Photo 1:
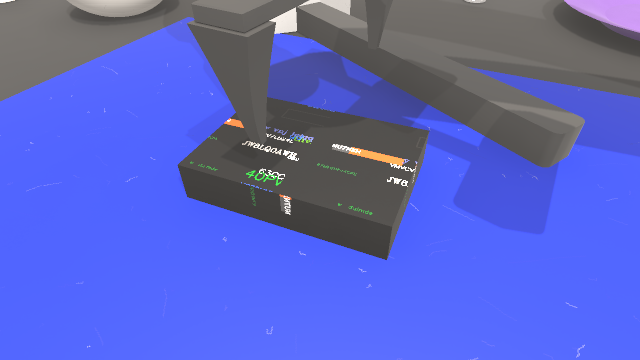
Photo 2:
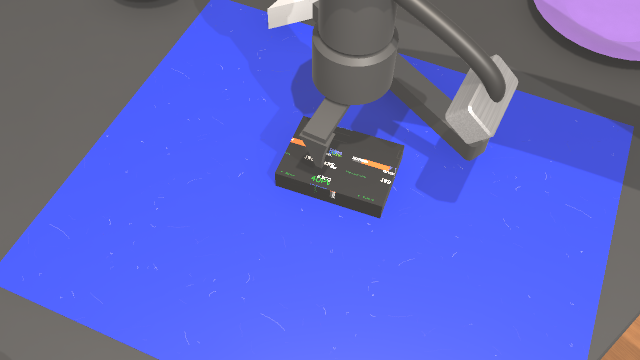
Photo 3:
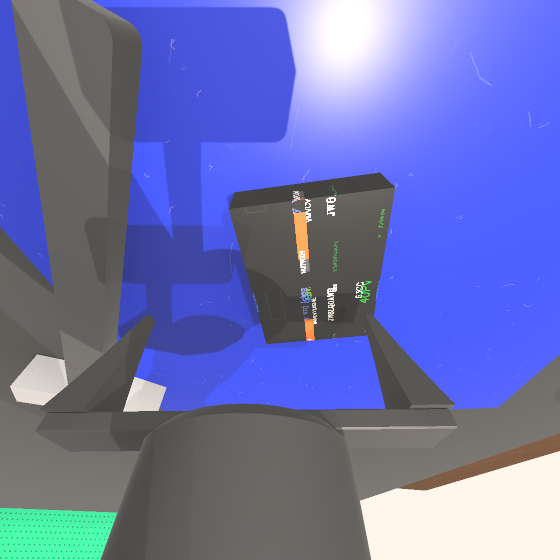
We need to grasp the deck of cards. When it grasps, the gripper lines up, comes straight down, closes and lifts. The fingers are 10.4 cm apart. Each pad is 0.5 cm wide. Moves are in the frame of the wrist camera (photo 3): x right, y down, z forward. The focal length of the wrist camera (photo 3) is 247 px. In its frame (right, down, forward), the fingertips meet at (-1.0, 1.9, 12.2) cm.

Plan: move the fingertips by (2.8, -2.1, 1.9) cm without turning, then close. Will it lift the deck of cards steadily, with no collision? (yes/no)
yes
